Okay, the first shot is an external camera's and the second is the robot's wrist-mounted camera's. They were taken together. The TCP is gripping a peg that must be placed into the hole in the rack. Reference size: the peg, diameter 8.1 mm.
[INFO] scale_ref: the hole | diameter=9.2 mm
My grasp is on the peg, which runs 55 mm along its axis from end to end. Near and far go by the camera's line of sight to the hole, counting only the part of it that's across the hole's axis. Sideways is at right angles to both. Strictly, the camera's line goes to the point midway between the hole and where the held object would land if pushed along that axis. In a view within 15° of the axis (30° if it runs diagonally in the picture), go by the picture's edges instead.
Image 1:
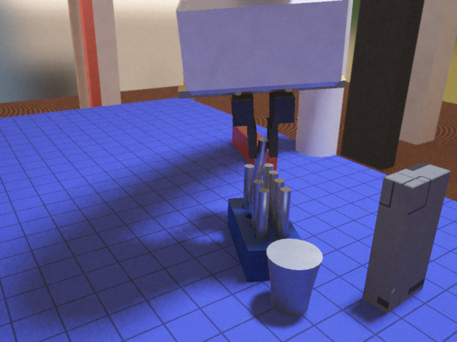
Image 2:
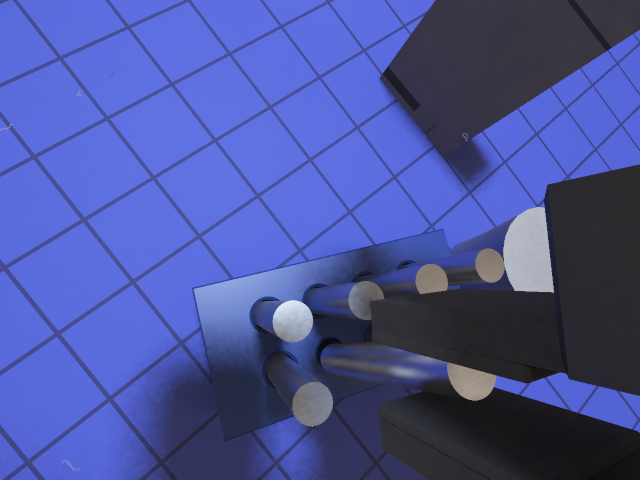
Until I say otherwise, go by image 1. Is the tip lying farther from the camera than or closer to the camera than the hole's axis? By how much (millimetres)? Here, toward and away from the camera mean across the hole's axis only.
farther, 3.0 mm

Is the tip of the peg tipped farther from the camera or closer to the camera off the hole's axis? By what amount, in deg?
farther, 3°

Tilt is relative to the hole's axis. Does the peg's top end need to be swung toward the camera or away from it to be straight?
The top end needs to be swung away from the camera.

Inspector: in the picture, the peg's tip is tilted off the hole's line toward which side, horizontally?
Left

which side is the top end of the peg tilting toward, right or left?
right
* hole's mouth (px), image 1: (251, 216)
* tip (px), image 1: (252, 201)
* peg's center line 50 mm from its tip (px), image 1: (262, 145)
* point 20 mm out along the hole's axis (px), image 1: (252, 194)
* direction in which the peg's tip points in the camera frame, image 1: [-0.13, 0.90, 0.43]
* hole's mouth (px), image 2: (332, 353)
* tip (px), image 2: (334, 358)
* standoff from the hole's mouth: 11.8 mm
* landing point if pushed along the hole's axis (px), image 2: (323, 353)
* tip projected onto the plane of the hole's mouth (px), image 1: (252, 214)

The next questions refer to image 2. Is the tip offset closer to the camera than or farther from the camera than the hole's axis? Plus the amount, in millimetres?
closer, 2.8 mm

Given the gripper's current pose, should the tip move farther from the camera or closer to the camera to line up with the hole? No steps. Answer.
farther
